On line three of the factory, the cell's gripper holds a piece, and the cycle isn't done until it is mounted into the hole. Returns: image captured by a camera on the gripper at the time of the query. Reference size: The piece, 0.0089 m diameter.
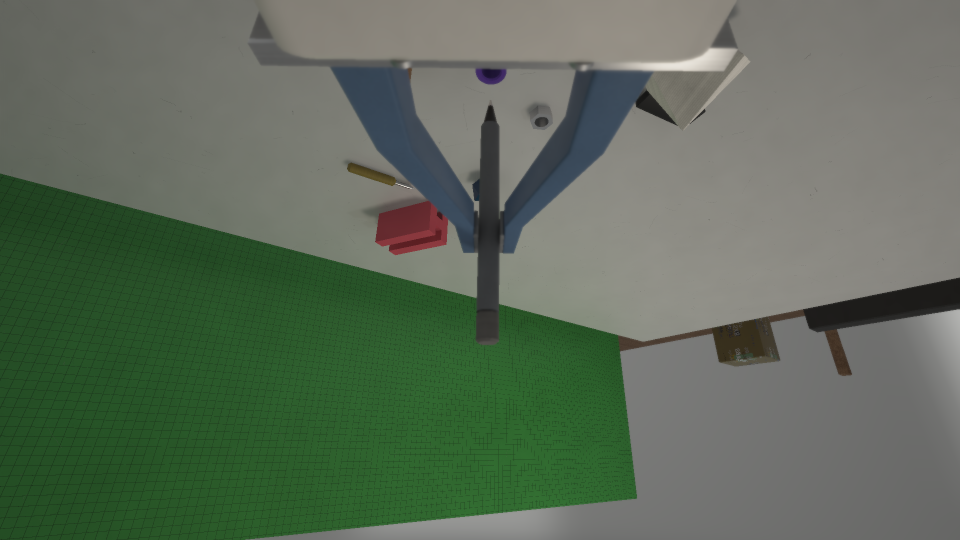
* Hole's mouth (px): [491, 71]
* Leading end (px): [490, 100]
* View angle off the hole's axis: 39.8 deg
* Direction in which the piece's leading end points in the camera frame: [0.01, -0.92, 0.39]

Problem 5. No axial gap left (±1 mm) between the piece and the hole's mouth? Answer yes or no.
No
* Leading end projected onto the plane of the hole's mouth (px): [491, 71]

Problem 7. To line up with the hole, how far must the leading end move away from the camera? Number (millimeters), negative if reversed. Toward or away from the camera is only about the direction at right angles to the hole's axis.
0
